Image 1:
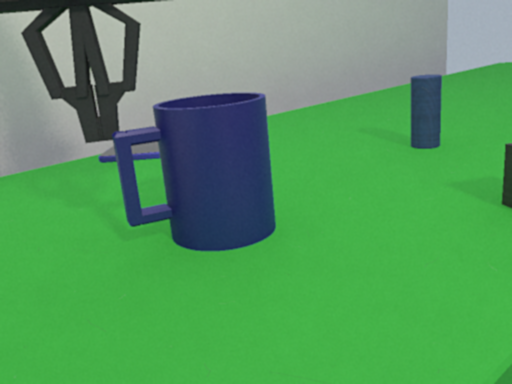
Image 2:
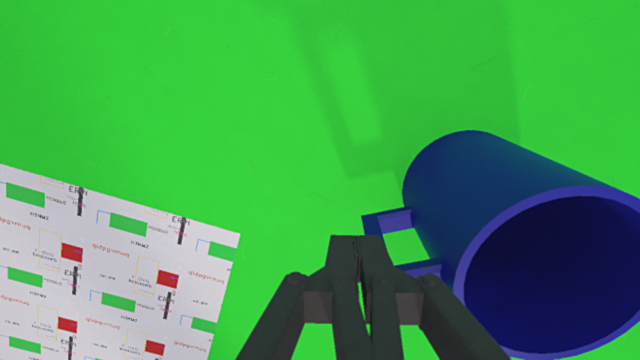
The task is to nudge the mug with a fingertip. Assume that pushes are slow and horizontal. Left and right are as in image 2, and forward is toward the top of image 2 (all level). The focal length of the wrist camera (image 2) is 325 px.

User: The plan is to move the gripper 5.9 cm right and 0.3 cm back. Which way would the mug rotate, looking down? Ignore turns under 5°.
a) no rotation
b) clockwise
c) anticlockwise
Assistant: a
